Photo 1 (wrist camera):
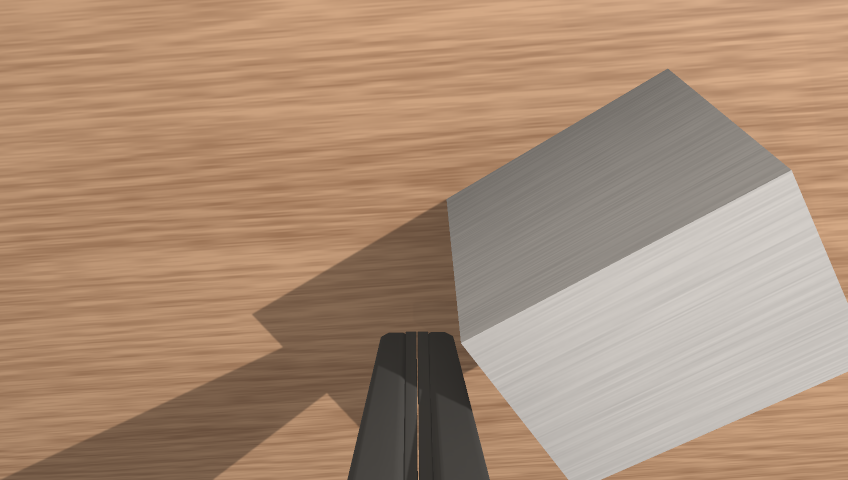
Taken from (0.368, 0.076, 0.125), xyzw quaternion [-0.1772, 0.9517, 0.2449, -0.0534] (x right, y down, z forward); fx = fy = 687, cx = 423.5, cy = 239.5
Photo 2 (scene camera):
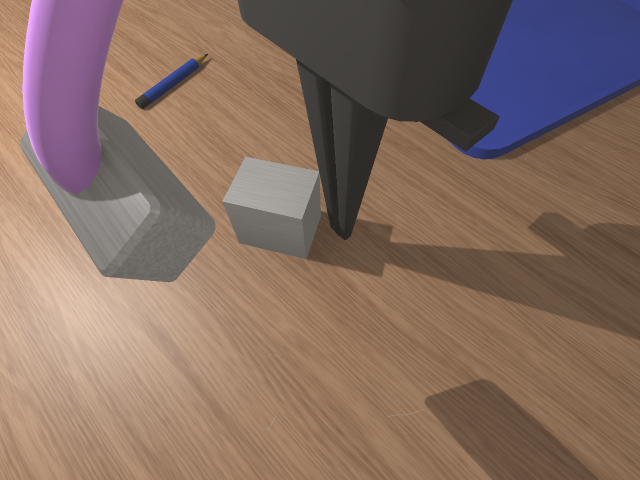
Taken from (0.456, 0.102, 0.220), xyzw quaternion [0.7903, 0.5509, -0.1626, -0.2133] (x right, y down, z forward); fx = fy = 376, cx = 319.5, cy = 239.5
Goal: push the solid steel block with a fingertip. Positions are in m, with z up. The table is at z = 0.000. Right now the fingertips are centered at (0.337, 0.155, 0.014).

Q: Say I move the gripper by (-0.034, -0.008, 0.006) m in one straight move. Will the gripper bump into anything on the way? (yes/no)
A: yes

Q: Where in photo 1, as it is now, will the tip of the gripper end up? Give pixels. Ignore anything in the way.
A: (591, 375)

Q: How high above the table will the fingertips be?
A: 0.020 m

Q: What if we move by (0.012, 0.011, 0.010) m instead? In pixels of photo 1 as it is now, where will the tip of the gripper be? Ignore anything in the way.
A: (337, 399)

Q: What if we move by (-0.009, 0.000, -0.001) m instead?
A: (458, 349)

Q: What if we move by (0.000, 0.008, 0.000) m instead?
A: (403, 369)
